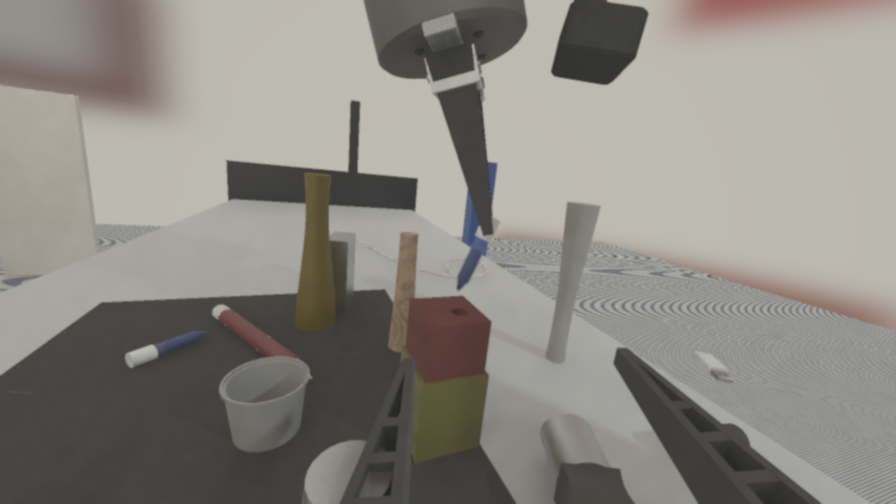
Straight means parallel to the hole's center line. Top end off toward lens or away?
away
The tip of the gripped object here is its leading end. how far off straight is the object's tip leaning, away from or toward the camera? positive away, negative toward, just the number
-4°
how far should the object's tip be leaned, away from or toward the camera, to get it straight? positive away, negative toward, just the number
+4°
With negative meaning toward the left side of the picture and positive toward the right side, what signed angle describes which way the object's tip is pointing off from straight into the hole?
-19°
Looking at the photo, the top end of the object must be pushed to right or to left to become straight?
left
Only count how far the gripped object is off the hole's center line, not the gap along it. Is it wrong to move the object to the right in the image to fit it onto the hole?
No
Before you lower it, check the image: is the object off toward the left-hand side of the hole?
Yes
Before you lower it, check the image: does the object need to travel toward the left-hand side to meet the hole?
No
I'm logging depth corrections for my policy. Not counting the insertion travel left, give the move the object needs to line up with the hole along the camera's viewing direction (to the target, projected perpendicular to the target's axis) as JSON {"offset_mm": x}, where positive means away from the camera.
{"offset_mm": -19.6}
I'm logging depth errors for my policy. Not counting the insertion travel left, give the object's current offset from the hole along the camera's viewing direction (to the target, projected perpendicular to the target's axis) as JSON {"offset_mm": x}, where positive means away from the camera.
{"offset_mm": 19.6}
